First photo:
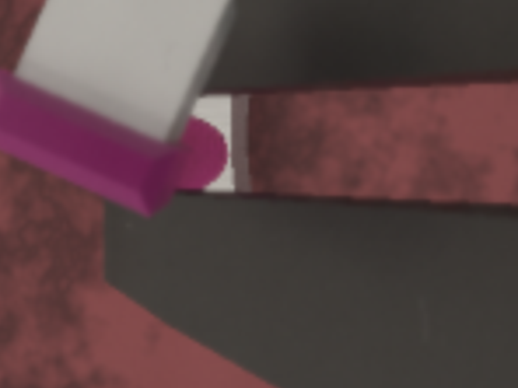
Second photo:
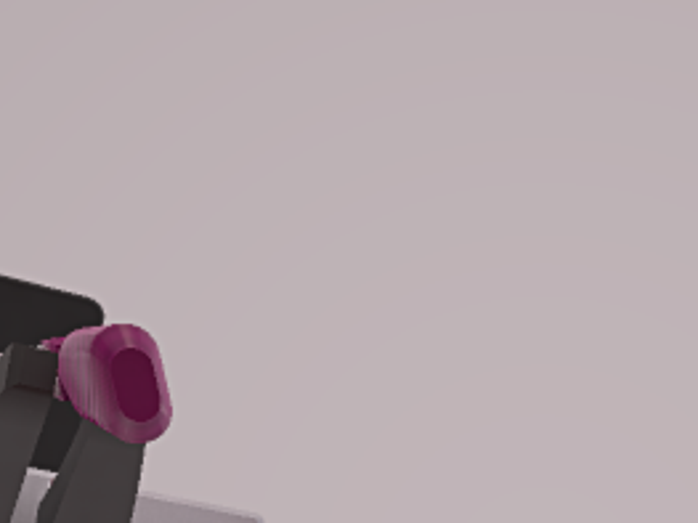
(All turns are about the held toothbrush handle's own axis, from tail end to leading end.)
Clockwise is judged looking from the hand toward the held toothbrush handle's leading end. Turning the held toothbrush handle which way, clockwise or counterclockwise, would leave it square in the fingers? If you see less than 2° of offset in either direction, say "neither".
counterclockwise
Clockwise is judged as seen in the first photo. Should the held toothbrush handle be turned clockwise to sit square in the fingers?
no
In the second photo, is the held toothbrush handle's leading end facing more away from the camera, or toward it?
toward
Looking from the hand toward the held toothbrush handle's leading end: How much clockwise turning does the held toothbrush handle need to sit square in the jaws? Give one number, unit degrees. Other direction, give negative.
-24
